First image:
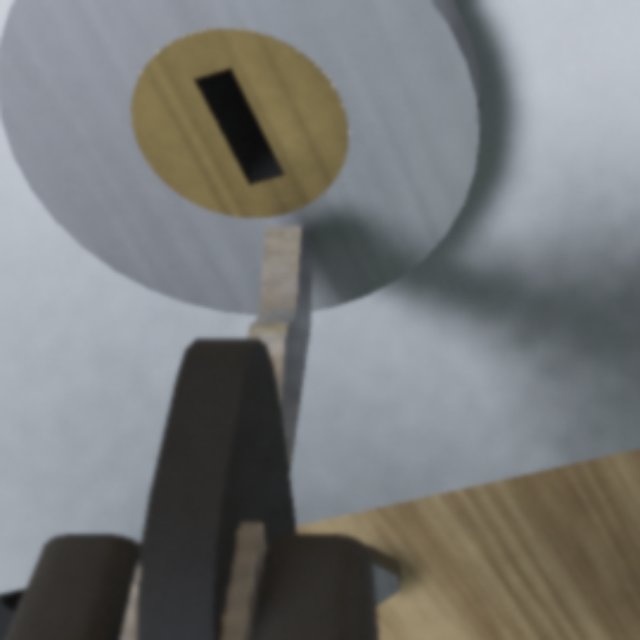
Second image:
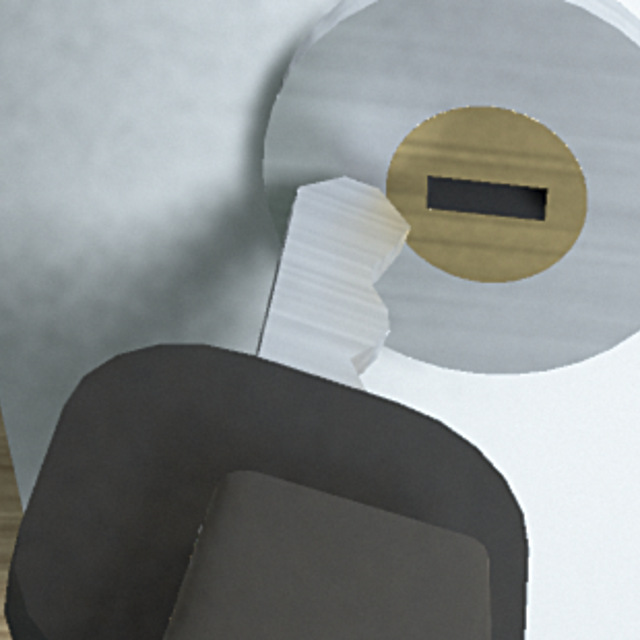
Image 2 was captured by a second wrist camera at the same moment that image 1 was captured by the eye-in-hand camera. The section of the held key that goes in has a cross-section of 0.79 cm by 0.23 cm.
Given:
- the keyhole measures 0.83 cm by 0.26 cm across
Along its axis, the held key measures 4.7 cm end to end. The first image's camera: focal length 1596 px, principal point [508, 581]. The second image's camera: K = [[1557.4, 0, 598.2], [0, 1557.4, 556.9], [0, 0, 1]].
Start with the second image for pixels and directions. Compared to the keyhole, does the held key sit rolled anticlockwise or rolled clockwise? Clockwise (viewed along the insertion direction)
Clockwise
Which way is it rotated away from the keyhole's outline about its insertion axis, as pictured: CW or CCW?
CW
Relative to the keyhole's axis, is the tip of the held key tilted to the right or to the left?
Left
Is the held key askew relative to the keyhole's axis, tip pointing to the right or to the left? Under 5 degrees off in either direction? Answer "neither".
neither
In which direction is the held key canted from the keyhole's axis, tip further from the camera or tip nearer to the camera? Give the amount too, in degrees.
1 degree nearer
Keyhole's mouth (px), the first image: [240, 127]
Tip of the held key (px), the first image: [293, 248]
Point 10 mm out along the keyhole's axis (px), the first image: [220, 221]
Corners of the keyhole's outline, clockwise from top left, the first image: [193, 78], [231, 66], [285, 174], [249, 185]
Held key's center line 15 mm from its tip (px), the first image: [270, 389]
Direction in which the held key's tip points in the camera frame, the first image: [0.00, -0.72, 0.69]
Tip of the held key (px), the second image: [356, 196]
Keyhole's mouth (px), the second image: [486, 198]
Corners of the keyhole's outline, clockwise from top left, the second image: [427, 175], [548, 187], [545, 221], [426, 208]
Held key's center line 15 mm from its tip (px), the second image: [330, 333]
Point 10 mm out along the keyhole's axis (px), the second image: [473, 282]
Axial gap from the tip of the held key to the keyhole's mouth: 1.5 mm
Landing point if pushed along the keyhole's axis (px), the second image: [360, 184]
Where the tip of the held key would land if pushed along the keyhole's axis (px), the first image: [295, 234]
